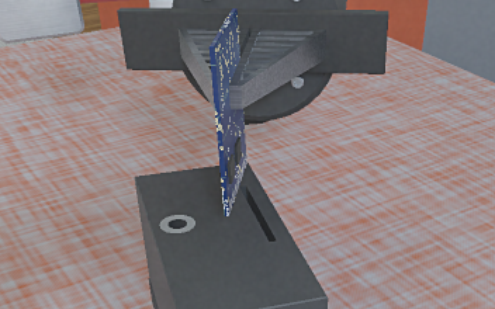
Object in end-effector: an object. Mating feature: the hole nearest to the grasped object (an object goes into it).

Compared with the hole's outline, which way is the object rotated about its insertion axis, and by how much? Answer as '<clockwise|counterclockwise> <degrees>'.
clockwise 23
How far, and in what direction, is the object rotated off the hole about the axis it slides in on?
23 degrees clockwise
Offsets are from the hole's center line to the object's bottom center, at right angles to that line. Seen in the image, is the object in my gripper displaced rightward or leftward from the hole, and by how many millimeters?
Leftward, 7 mm
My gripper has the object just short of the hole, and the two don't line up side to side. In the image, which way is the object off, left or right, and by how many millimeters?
Left, 7 mm
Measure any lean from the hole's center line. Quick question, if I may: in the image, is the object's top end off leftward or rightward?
It is off 2° leftward.
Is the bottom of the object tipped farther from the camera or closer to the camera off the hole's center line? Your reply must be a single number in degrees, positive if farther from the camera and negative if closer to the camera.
-1
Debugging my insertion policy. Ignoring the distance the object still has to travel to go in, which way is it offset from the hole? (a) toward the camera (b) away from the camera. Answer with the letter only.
a
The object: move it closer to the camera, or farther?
Farther
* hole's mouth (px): (256, 212)
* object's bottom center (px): (236, 188)
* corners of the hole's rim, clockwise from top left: (239, 186), (246, 185), (276, 240), (269, 242)
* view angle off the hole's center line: 60 deg
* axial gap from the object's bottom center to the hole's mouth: 11 mm
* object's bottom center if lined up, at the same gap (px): (256, 185)
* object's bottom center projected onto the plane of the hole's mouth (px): (237, 214)
